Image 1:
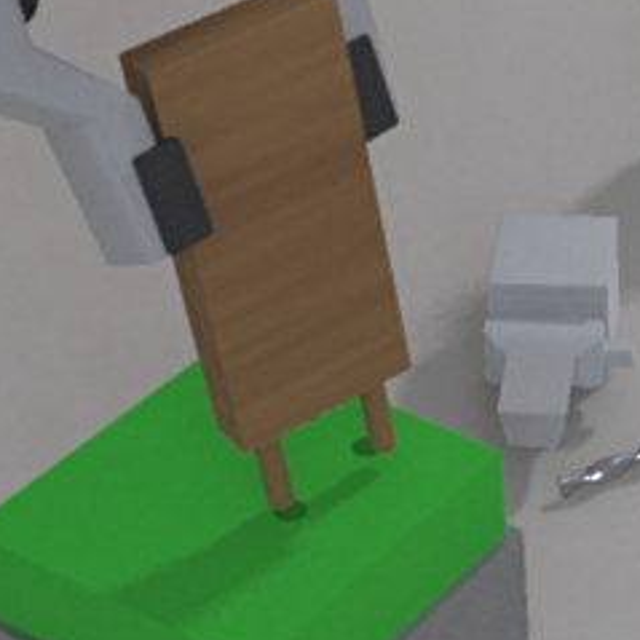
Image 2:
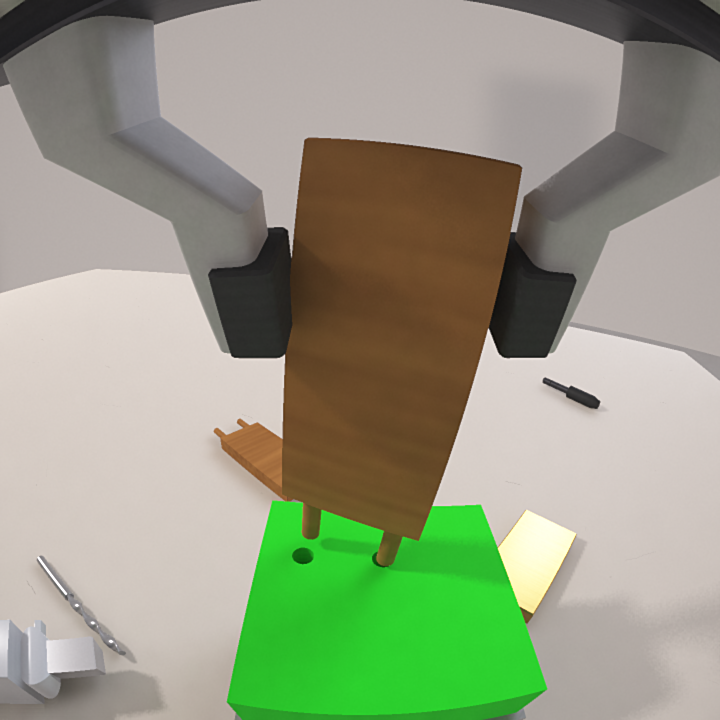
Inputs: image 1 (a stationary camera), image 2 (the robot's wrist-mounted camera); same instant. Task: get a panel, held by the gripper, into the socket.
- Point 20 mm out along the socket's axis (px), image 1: (318, 374)

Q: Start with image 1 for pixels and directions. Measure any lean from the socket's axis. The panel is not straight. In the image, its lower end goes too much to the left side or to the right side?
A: right

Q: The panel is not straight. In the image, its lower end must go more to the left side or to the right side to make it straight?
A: left
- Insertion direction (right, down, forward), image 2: [-0.06, 0.93, 0.36]
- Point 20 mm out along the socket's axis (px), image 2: (346, 497)
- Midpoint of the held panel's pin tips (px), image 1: (333, 475)
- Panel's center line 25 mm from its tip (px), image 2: (361, 471)
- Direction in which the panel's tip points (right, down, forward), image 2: [-0.13, 0.90, 0.42]
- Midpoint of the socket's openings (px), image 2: (343, 558)

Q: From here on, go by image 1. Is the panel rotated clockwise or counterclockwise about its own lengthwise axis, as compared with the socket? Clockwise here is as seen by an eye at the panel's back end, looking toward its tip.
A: Clockwise
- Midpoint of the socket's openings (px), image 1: (329, 478)
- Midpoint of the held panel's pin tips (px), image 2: (346, 547)

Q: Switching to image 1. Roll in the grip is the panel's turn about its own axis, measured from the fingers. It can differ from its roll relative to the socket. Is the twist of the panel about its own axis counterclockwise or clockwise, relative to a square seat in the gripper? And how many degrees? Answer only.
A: 18° clockwise
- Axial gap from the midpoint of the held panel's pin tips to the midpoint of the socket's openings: 2 mm
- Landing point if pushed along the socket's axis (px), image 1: (334, 484)

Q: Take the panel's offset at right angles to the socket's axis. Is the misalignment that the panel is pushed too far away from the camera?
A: No

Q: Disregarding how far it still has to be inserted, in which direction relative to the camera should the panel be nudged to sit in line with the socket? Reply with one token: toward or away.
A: away
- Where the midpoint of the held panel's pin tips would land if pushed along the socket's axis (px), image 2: (346, 552)

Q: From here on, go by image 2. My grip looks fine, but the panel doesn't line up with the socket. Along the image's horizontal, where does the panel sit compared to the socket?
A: To the right of it.
